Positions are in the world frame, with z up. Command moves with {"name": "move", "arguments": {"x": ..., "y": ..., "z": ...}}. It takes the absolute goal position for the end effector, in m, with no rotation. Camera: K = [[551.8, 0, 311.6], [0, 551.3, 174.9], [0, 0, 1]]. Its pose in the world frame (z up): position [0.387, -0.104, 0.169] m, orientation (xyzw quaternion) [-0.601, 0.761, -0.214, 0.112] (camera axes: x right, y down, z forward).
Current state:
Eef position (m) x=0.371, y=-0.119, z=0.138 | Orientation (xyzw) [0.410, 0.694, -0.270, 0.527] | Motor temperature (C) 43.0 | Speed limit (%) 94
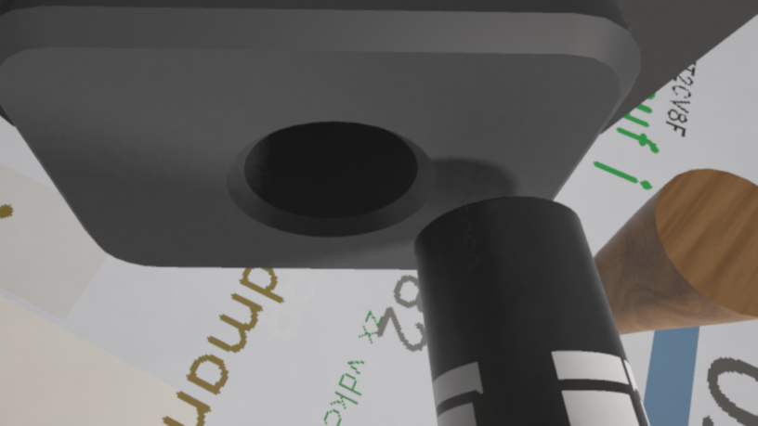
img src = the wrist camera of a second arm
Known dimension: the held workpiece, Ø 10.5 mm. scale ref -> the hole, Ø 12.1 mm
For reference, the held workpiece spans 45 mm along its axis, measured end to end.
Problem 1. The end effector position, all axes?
x=0.371, y=-0.119, z=0.138
